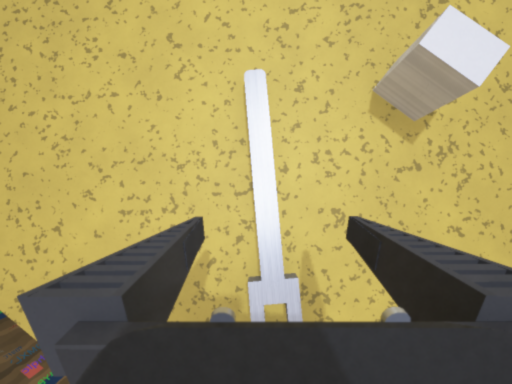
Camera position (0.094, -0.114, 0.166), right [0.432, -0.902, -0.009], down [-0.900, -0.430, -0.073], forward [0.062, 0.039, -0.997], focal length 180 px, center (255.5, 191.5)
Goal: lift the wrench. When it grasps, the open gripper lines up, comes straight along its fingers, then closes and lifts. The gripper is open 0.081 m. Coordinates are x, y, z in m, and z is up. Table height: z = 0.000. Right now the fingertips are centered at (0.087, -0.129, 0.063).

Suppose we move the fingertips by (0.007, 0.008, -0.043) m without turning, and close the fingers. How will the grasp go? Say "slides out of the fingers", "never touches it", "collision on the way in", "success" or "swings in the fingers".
never touches it

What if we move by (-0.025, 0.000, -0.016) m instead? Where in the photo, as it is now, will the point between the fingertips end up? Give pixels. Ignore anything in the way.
(256, 259)

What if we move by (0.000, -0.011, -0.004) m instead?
(291, 234)

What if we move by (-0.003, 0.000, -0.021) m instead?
(270, 228)

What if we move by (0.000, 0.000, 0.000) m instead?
(275, 227)

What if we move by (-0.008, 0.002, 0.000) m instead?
(265, 239)

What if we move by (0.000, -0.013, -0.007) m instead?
(293, 235)

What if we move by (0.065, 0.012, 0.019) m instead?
(313, 99)

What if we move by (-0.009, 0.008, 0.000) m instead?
(255, 235)
